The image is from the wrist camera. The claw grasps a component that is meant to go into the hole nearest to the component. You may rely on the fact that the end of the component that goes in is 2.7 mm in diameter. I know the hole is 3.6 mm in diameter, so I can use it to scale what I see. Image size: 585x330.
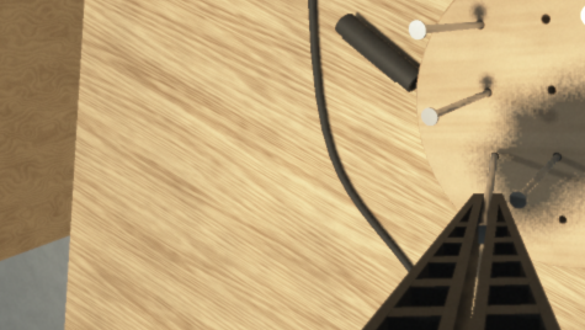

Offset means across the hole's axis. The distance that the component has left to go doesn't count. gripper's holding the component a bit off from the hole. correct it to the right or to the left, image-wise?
to the left
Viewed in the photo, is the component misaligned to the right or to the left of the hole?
Right
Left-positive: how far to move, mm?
1.0 mm
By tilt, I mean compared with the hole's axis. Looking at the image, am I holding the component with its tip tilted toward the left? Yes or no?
Yes
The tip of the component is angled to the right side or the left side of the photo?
It is angled to the left side.
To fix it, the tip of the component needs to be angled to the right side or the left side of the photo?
It needs to be angled to the right side.
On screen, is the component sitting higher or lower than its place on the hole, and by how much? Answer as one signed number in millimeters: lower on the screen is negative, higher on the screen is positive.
+2.2 mm
